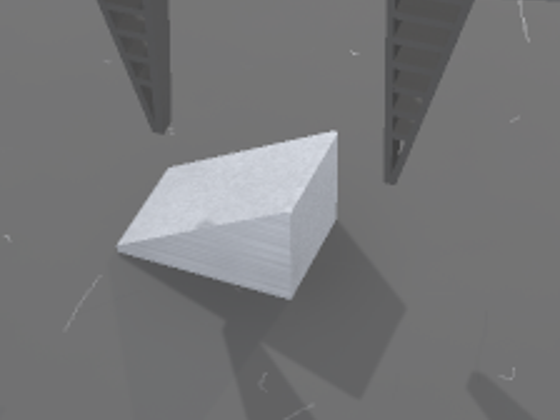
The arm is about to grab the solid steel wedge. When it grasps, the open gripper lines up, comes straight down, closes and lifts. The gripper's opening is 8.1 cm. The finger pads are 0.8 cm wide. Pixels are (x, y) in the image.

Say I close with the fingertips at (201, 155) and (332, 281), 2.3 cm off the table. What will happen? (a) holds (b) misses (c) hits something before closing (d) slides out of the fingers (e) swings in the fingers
d
